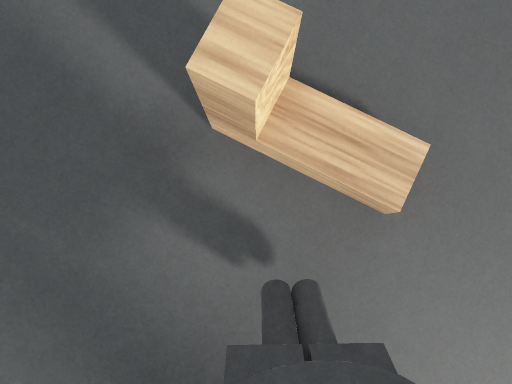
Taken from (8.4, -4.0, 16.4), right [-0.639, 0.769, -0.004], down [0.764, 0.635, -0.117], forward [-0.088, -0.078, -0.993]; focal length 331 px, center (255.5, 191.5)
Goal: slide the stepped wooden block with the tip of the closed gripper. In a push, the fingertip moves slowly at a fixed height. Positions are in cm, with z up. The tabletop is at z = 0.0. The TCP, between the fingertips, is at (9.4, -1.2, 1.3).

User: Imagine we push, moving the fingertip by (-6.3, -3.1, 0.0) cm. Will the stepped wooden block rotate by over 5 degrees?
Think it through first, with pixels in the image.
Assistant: The push goes from (290, 290) to (323, 139).
In the image, it goes mostly up.
The center of mass is at (290, 113). Projected to the push's height, it's at (288, 120).
The push's line passes right of the center of mass.
Pushing up, right of the center of mass, turns it counterclockwise.
Answer: Yes
